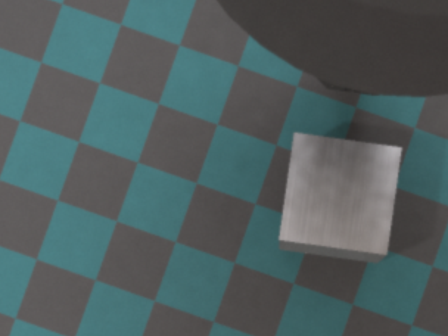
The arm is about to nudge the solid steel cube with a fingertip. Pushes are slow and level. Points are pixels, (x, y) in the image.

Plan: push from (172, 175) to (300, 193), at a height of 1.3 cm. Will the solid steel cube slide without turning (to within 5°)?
Yes.
